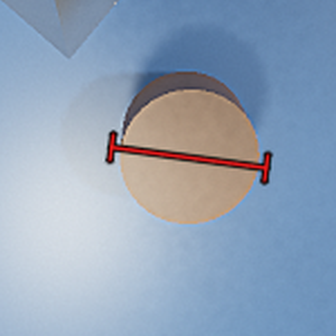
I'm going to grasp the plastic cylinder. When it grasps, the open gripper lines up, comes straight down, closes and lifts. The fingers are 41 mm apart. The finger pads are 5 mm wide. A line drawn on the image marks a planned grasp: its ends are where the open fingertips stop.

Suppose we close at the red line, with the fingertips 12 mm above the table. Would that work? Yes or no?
Yes
